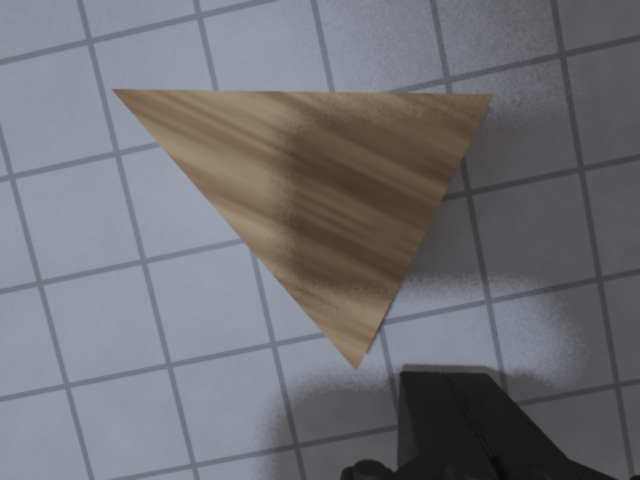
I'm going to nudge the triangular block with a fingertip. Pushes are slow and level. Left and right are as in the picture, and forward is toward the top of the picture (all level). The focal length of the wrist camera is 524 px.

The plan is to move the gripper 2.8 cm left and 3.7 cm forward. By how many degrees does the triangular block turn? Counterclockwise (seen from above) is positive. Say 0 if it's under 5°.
-33
